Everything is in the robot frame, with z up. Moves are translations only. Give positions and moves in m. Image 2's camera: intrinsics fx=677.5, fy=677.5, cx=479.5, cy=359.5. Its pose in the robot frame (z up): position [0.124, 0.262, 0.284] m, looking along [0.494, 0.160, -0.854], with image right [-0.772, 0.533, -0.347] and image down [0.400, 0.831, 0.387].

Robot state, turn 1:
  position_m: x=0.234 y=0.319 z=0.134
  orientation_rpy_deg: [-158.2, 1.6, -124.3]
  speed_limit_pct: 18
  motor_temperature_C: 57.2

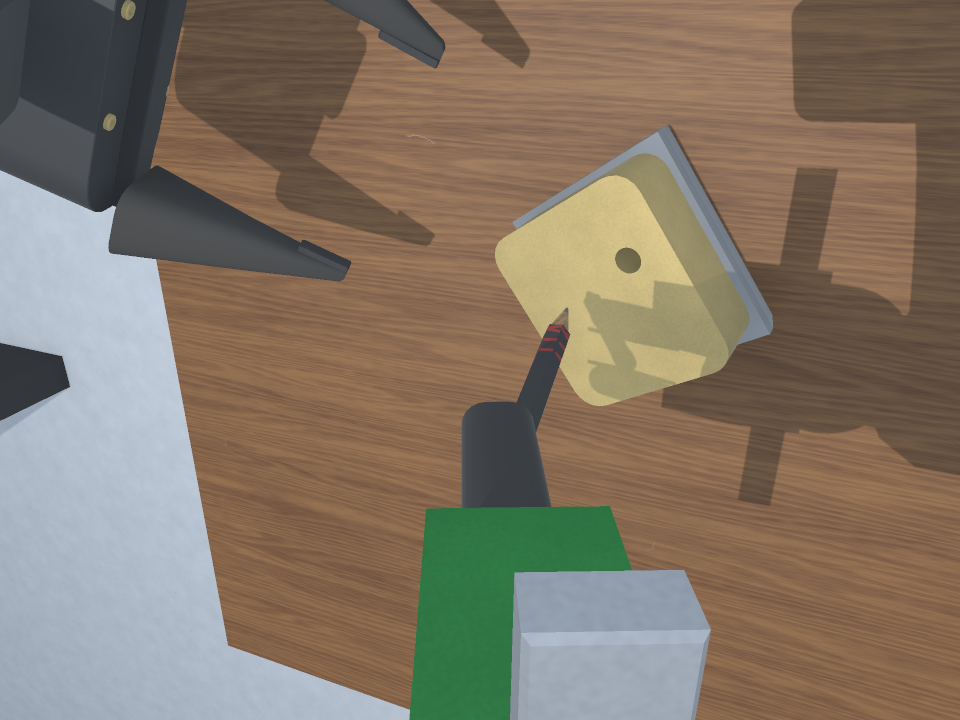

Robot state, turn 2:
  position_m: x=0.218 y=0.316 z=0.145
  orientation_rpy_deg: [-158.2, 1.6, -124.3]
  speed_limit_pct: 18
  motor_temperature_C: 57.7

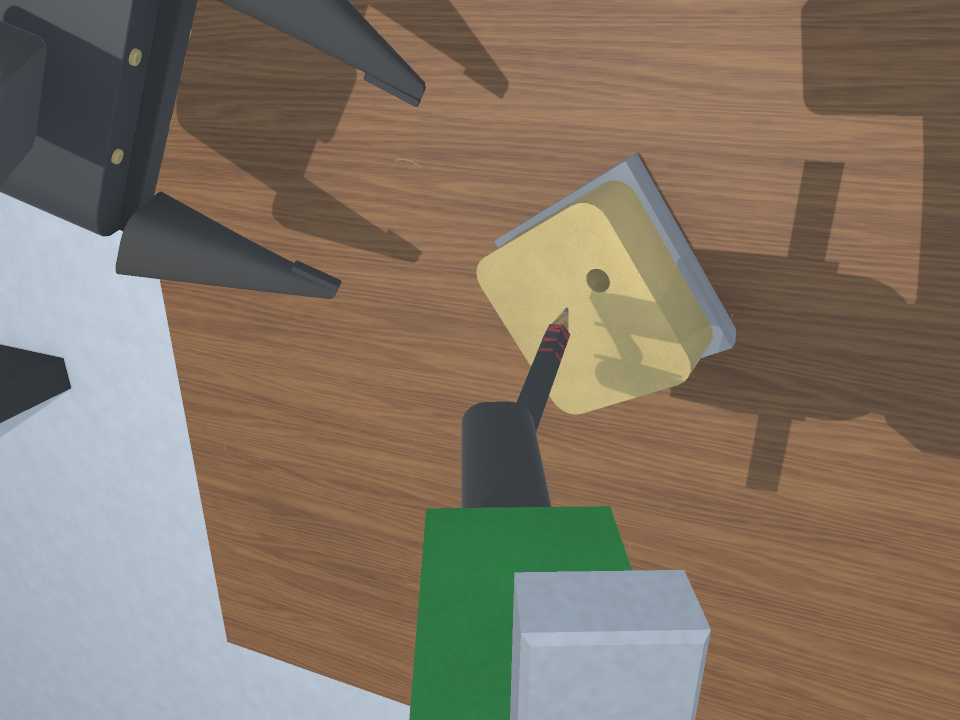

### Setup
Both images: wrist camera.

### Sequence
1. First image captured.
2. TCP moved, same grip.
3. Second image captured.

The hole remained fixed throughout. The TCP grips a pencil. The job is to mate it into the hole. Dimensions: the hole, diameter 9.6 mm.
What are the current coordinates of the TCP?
x=0.218 y=0.316 z=0.145
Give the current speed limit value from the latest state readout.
18%
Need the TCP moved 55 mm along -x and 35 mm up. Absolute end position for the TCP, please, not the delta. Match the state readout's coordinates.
x=0.163 y=0.316 z=0.180
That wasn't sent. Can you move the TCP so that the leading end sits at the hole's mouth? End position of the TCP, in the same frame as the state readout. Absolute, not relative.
x=0.213 y=0.317 z=0.116
